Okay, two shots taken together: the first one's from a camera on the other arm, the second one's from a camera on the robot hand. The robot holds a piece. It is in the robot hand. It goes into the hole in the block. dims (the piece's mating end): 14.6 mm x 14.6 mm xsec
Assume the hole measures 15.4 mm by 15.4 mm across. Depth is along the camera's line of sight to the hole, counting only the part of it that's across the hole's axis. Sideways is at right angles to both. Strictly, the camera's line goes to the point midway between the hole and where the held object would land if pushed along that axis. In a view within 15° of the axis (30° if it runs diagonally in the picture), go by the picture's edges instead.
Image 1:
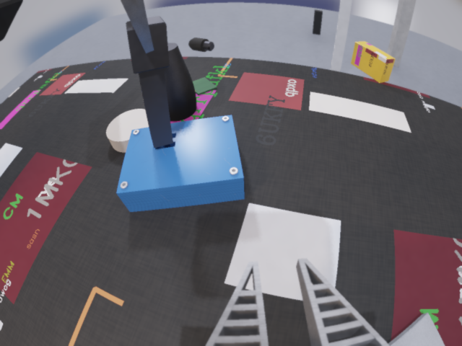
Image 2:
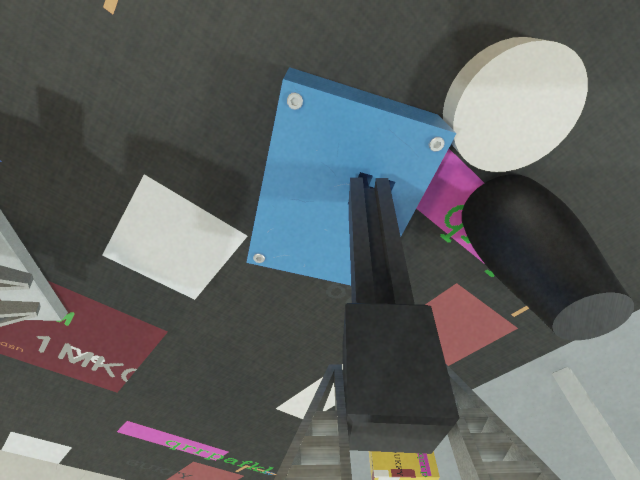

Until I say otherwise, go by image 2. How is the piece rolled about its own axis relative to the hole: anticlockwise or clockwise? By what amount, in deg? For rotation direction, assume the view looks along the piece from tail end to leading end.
16.6 degrees anticlockwise
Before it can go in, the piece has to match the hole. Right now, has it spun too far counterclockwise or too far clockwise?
counterclockwise
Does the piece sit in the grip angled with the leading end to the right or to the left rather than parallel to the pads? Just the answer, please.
Right
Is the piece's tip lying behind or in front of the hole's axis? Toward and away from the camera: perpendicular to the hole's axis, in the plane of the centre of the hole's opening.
In front
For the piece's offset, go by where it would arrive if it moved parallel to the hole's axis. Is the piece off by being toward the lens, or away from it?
Toward the lens, 3.0 mm.
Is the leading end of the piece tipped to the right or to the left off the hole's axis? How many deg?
3.5 degrees right
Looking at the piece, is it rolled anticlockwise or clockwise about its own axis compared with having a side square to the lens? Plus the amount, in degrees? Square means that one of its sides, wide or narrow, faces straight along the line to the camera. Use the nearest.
10.3 degrees clockwise
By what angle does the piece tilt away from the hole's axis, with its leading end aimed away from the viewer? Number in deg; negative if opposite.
-5.9
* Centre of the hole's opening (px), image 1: [165, 140]
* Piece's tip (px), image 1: [161, 139]
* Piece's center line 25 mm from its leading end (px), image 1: [156, 111]
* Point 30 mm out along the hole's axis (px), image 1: [155, 108]
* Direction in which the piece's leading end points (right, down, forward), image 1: [-0.06, 0.65, 0.76]
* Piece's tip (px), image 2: [367, 193]
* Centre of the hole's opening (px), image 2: [371, 193]
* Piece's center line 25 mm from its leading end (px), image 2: [372, 235]
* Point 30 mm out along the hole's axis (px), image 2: [381, 235]
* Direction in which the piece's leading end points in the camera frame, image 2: [0.04, -0.68, 0.73]
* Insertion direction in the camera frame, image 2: [0.01, -0.60, 0.80]
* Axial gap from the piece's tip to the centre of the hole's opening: 4.3 mm
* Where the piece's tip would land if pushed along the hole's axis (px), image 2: [366, 187]
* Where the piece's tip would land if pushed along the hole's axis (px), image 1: [163, 143]
